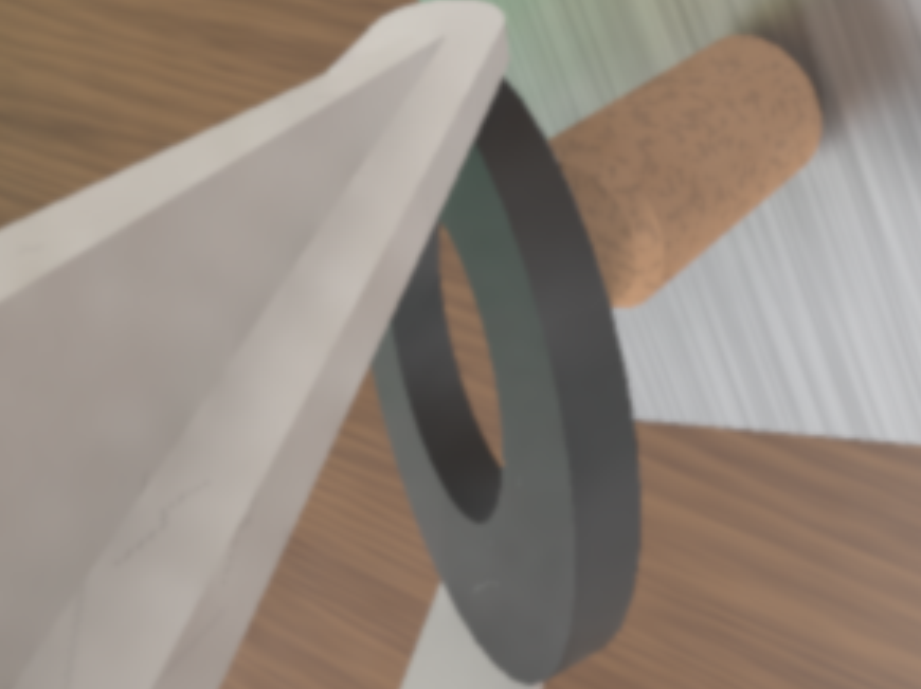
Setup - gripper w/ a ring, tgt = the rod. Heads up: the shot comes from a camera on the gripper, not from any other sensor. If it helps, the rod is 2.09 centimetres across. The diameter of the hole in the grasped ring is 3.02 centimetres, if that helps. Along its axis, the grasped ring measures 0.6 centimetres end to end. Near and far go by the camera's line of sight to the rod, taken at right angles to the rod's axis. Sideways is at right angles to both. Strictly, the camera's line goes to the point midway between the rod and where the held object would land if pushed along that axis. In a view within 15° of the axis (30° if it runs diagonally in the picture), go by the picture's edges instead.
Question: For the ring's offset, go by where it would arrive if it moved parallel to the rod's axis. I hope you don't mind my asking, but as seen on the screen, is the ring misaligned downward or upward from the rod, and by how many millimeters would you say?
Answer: Downward, 3 mm

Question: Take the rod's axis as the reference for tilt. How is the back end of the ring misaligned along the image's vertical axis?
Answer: Tilted up

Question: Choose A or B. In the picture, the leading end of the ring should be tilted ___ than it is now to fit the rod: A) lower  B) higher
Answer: B

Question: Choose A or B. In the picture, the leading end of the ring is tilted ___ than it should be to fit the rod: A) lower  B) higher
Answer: A

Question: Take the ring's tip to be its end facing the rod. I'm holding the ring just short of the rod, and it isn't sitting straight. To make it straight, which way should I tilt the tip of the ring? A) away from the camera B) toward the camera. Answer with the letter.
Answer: A

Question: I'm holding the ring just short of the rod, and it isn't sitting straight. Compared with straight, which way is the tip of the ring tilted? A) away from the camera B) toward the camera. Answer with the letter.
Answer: B

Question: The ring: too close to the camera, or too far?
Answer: Too close

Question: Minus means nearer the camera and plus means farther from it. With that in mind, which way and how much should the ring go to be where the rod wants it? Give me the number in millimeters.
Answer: +2 mm

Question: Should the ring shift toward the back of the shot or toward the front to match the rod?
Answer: Toward the back
